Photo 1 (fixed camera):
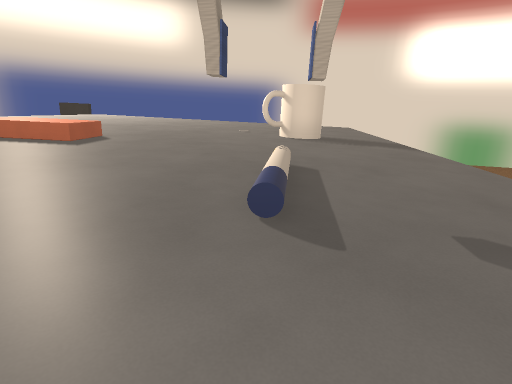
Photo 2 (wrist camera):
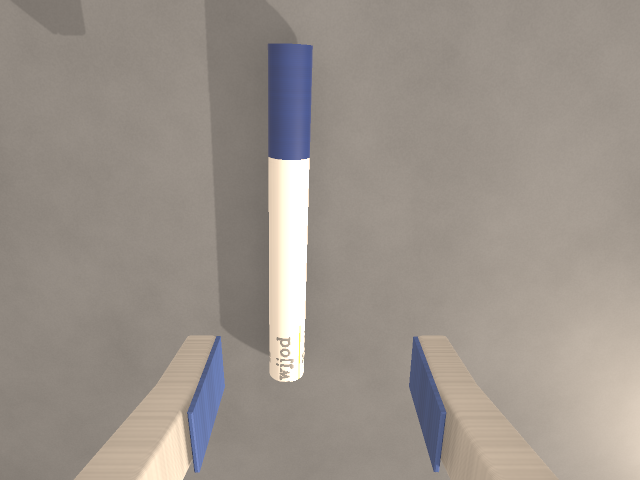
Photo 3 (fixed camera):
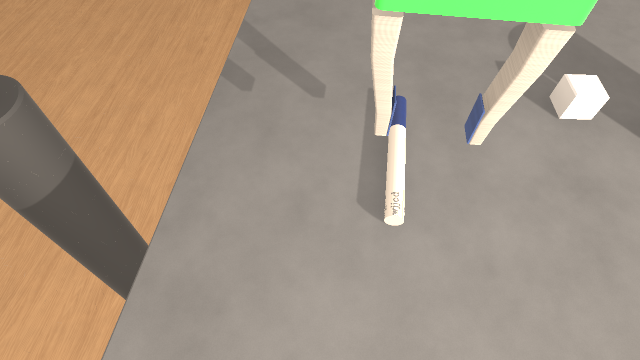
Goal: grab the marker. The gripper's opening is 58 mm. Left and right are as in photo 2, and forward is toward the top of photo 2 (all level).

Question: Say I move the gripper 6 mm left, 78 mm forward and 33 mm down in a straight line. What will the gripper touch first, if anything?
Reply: Nothing
